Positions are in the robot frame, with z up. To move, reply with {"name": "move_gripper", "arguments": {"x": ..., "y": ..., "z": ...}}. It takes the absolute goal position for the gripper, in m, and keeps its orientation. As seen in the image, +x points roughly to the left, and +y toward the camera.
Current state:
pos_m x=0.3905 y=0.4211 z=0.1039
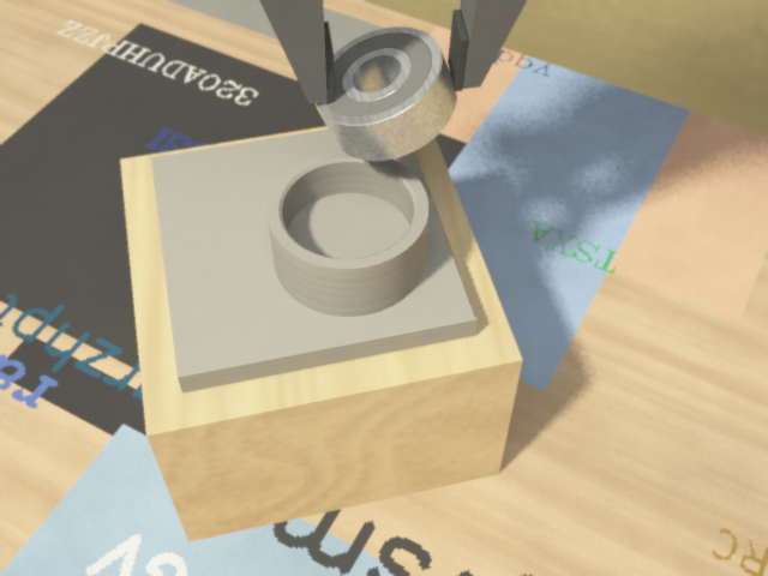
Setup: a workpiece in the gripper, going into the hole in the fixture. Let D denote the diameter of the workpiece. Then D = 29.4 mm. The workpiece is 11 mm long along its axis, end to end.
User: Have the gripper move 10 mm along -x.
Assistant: {"name": "move_gripper", "arguments": {"x": 0.3805, "y": 0.4211, "z": 0.1039}}

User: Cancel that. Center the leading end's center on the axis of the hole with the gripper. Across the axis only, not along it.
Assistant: {"name": "move_gripper", "arguments": {"x": 0.4014, "y": 0.4356, "z": 0.1039}}
